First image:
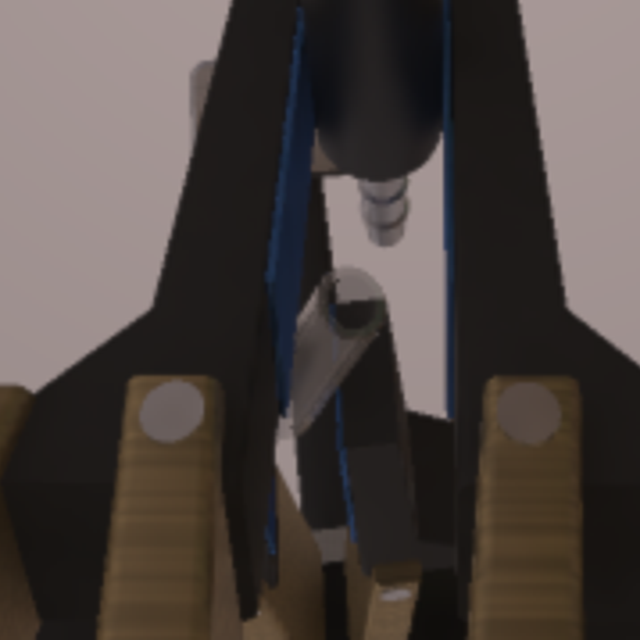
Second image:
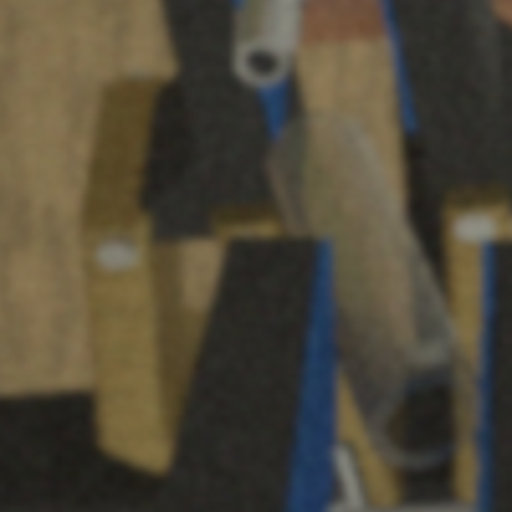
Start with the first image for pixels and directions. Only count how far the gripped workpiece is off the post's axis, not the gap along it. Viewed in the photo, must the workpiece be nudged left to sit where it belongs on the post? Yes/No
No
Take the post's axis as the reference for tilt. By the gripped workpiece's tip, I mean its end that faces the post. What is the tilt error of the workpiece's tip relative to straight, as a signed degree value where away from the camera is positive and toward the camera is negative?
-3°
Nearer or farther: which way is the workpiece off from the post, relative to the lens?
Nearer
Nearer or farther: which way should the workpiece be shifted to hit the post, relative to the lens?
Farther
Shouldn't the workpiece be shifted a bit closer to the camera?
No
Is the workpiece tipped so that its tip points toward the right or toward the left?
Its tip points toward the right.
